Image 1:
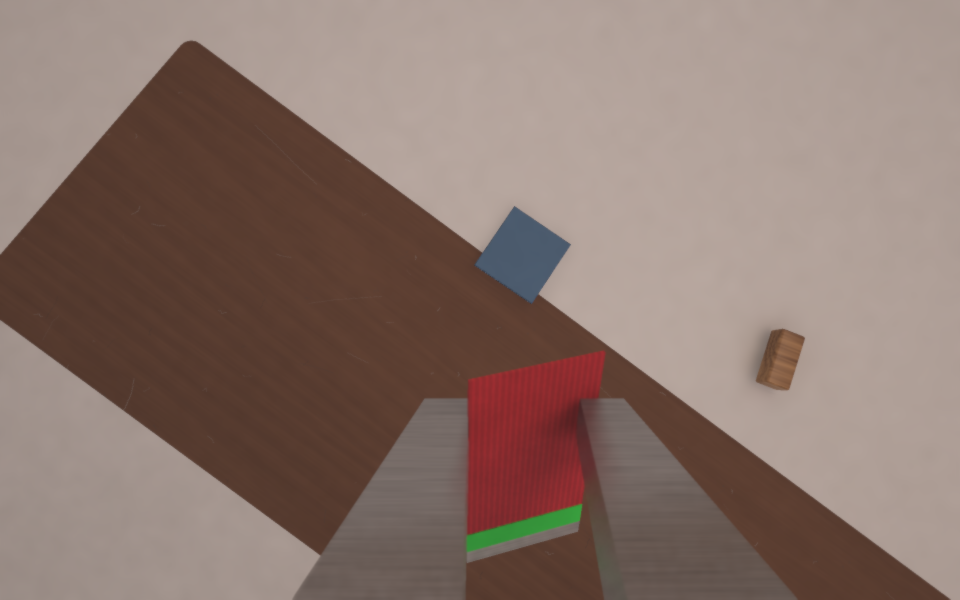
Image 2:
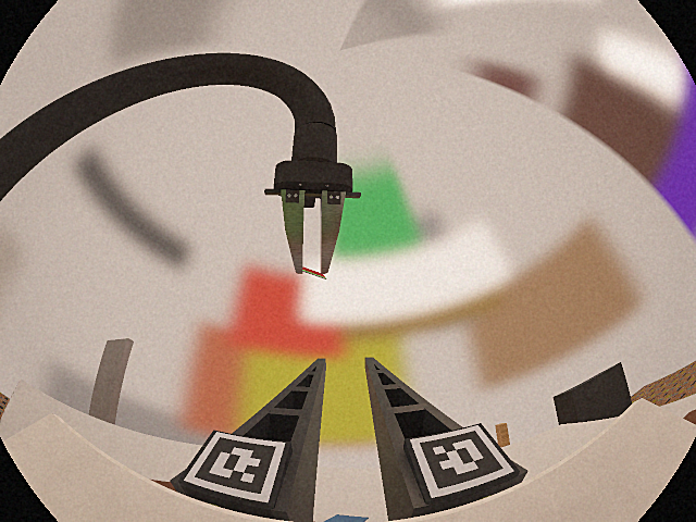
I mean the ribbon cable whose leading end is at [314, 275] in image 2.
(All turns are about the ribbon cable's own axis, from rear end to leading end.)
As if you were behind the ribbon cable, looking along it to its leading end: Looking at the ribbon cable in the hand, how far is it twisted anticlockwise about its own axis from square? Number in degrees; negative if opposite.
19
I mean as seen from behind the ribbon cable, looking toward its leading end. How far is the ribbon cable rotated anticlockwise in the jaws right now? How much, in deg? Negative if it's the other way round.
19
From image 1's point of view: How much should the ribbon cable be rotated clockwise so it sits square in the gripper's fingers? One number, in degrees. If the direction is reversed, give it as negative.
19
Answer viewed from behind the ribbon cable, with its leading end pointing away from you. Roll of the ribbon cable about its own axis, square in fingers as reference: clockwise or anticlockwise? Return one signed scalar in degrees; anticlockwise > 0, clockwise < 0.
19
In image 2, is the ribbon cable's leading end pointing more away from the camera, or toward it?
Toward
